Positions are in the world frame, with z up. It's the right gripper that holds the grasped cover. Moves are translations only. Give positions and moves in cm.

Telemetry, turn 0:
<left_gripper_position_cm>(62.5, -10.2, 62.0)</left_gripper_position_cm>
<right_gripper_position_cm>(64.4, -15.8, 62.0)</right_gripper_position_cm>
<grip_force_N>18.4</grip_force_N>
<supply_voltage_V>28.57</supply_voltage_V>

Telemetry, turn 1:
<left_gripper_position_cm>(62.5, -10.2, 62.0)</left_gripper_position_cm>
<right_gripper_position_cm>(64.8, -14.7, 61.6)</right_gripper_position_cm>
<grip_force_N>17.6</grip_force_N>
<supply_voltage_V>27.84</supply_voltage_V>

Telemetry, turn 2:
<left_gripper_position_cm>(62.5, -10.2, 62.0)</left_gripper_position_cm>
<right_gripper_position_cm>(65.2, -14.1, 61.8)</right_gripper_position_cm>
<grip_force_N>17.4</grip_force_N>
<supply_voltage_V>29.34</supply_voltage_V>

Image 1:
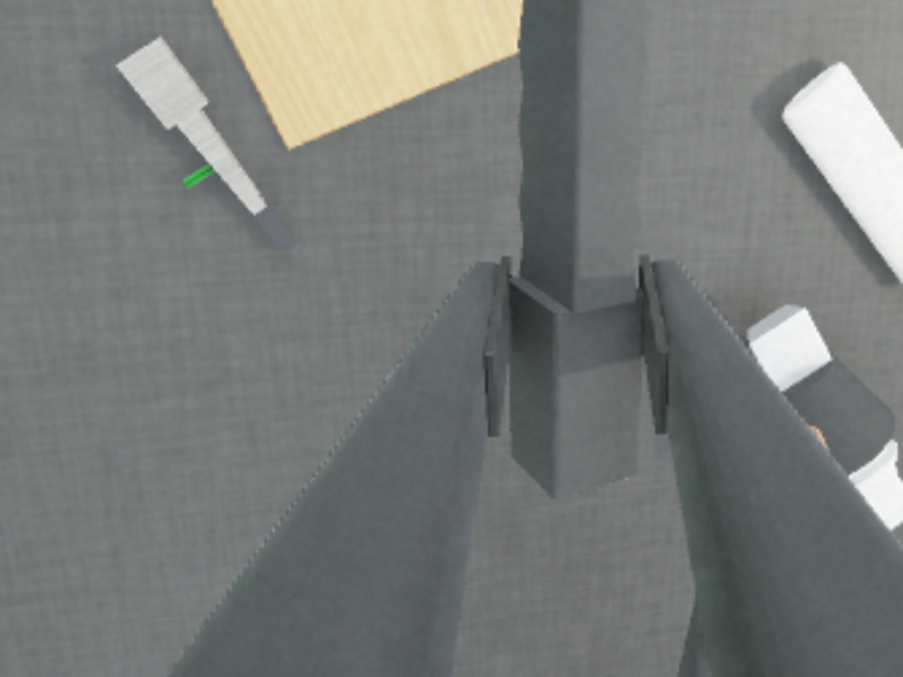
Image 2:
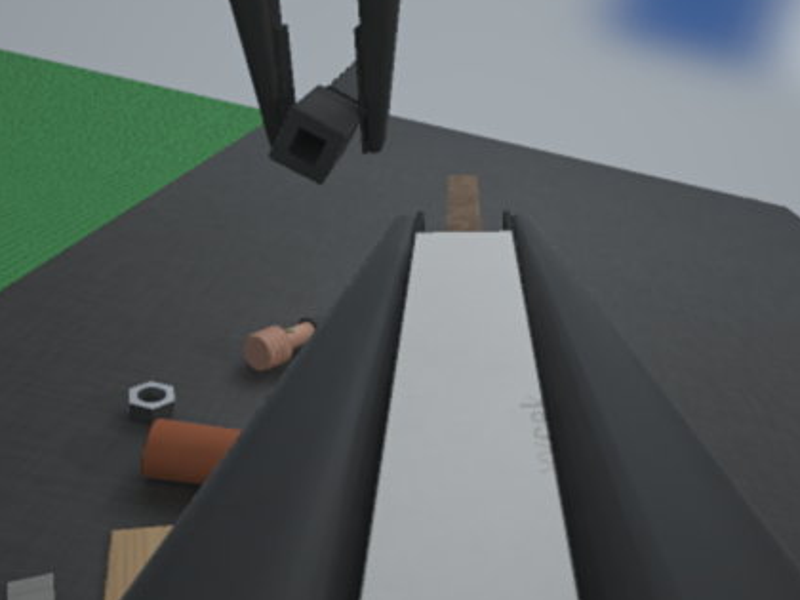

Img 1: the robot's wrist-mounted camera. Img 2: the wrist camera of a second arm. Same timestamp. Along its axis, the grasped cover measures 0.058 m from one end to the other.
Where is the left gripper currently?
(62.5, -10.2, 62.0)
